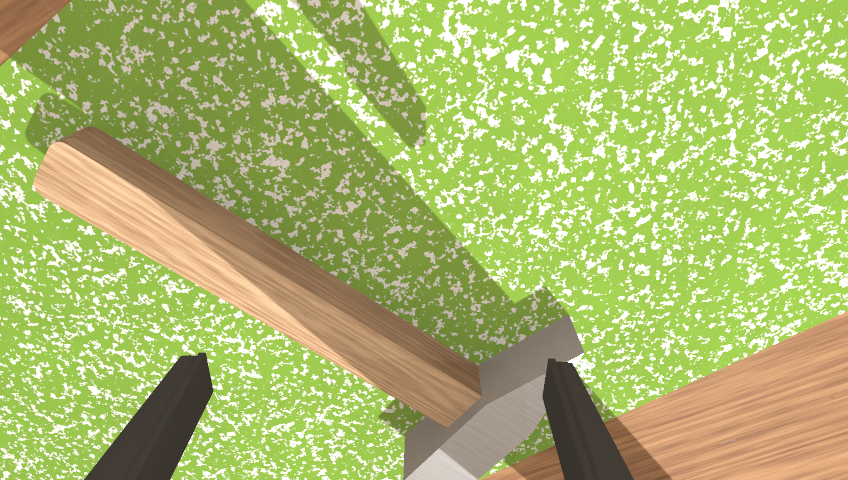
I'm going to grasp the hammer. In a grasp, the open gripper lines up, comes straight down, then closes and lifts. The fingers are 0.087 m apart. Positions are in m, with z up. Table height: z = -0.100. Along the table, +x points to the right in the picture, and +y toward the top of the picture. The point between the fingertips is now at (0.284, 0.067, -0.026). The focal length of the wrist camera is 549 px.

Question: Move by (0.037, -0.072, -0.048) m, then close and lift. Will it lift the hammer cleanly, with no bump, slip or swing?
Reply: No

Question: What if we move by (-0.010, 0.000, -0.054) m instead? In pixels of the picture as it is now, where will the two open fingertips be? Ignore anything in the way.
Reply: (236, 267) and (486, 272)
